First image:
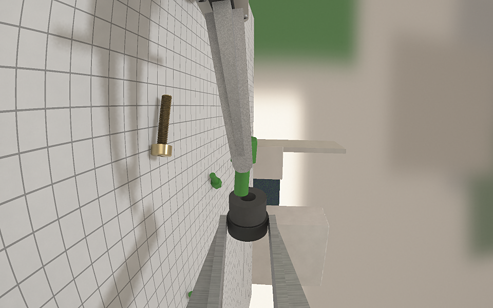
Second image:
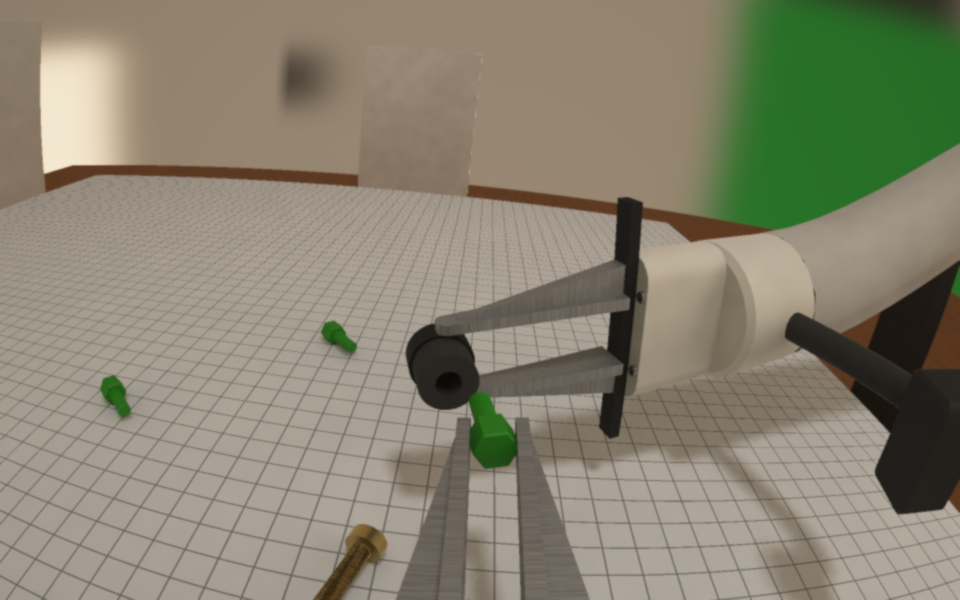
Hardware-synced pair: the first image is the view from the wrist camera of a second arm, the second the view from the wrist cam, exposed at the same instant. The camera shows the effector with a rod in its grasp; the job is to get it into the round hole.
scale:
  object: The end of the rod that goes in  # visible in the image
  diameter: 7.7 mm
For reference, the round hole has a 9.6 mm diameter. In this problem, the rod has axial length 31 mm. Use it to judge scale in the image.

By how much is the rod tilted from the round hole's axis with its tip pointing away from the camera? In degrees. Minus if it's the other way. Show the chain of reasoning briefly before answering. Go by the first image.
Tip at (241, 193)
10 mm back along its center line: (242, 176)
If it were straight, that would be at (240, 177)
The difference has a component of 0.6 px farther from the camera
At about 0.93 px/mm, that's 0.6 / 0.93 = 0.6 mm
Its back end leans asin(0.6 / 10) = 3° that way, so its tip points closer to the camera
=> -3
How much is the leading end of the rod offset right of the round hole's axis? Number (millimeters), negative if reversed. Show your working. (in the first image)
Tip at (241, 193), round hole at (247, 196)
Gap along the axis ≈ 7.9 mm
Pushed straight in, it lands at (241, 205)
Its miss has a component of 6.6 px left
Scale that way ≈ 1.77 px/mm
Offset = 6.6 / 1.77 = 3.7 mm
=> -3.7
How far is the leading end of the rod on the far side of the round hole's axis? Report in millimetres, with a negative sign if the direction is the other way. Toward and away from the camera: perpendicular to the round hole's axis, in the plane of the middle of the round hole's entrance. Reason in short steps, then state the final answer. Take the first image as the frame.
The first image: tip at (241, 193), round hole at (247, 196)
The second image: tip at (479, 400), round hole at (448, 383)
Let g be the gap along the axis, d the offset away from the first image's camera, and s the offset to the right in the first image
s ≈ -3.7 mm
In the first image it looks 1.7 mm out along the axis: 0.84 g + 0.55 d + 0.01 s = 1.7
In the second image it looks 8.0 mm across the axis (right is positive): -0.97 d + 0.23 s = 8.0
Solving: g = 8.0 mm, d = -9.1 mm
=> -9.1
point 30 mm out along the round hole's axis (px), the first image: (247, 148)
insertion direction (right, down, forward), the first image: [0.00, 0.91, 0.41]
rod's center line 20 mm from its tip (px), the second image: (490, 432)
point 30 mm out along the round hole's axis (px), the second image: (466, 434)
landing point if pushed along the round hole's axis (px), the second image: (474, 388)
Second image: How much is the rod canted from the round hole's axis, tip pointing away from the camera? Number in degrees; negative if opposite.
5
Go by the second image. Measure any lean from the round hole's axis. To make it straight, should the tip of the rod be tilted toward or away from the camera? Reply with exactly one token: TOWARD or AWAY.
TOWARD
